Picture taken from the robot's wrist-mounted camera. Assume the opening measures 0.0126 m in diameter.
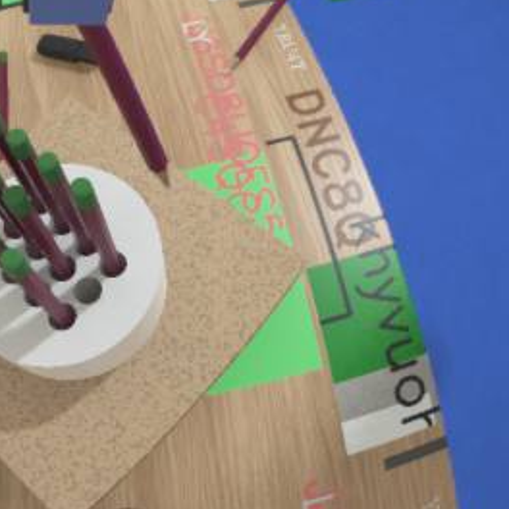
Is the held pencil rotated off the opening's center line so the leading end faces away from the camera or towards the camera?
towards

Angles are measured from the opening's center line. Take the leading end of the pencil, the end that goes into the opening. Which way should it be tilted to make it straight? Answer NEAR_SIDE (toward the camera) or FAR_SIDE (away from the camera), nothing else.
FAR_SIDE

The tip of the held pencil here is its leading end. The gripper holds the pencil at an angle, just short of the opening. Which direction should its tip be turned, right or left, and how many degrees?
Left, 8 degrees

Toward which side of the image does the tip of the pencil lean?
Right

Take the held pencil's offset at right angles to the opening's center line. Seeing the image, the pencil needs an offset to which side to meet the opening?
The left

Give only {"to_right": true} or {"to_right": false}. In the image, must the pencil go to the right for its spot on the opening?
{"to_right": false}

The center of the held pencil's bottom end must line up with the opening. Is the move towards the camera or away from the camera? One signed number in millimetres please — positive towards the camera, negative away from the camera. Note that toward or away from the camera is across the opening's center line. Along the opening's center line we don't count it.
11.8

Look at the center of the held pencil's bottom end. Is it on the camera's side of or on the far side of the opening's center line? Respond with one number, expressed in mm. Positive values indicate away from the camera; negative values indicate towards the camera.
11.8

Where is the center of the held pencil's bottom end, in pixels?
(169, 189)

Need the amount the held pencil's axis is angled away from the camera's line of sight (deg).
39

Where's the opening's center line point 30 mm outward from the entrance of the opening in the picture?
(74, 268)

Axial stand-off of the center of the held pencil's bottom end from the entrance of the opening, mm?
Can't tell exactly from this far: about 40 to 65 mm. A closer look would help.

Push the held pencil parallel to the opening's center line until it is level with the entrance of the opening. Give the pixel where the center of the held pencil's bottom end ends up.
(174, 235)
